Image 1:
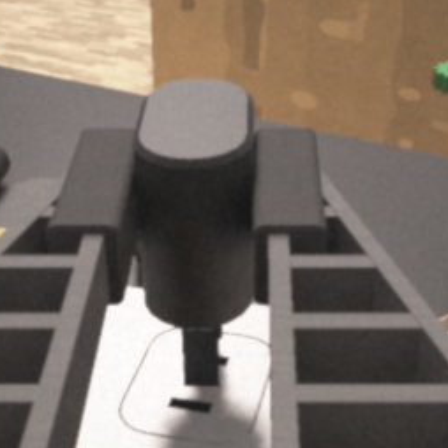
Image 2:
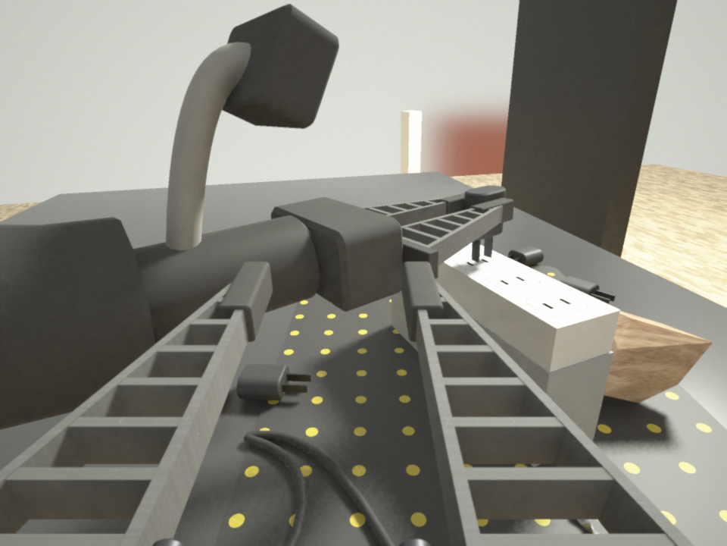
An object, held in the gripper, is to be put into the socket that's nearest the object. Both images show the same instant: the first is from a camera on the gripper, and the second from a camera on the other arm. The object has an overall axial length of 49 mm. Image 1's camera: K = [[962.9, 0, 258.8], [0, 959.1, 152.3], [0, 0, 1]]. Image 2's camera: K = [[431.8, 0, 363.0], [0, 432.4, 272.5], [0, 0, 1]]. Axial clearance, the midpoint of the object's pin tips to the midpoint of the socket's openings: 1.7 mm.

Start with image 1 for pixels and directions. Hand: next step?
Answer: Roll the object 11.8 degrees clockwise, as seen from its rear end. Move the object 0.8 mm to the left and 3.4 mm nearer to the camera. Then slide it straight in.
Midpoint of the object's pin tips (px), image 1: (204, 360)
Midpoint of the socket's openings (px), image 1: (199, 381)
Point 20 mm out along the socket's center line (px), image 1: (198, 288)
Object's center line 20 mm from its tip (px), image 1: (200, 269)
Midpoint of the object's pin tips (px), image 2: (481, 258)
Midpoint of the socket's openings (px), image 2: (477, 262)
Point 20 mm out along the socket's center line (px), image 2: (479, 234)
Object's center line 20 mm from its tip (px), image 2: (483, 231)
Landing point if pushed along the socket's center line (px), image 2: (481, 261)
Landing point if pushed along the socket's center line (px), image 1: (204, 368)
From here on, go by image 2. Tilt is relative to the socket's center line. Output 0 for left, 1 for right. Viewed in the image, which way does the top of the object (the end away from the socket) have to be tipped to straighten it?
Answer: 1
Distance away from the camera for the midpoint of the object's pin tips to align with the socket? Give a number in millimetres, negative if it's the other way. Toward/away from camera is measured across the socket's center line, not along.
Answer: -2.3
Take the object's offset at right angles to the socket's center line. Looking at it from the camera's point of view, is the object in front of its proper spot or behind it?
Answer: behind
